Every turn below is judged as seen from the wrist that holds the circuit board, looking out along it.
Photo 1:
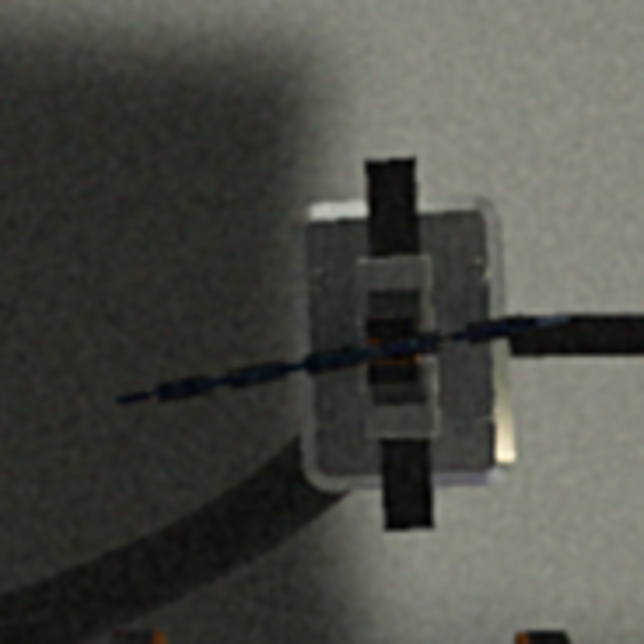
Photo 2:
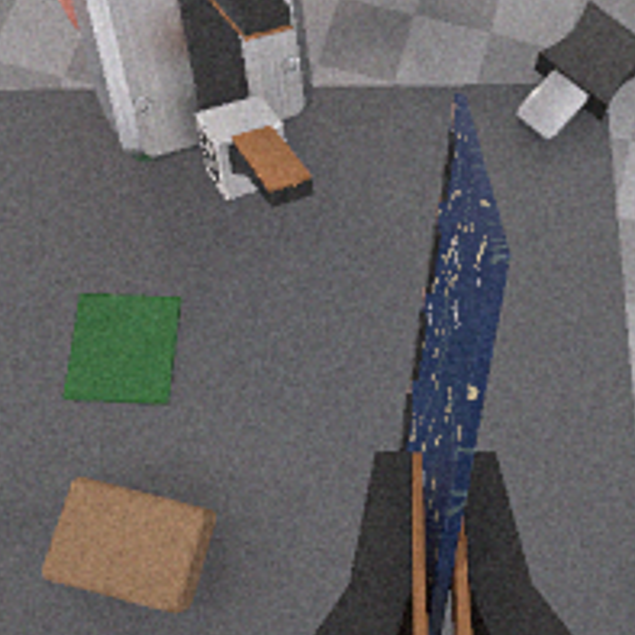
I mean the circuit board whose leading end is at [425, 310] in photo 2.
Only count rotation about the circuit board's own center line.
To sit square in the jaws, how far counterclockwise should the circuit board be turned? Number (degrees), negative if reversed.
8.0

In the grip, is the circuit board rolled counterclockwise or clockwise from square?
clockwise
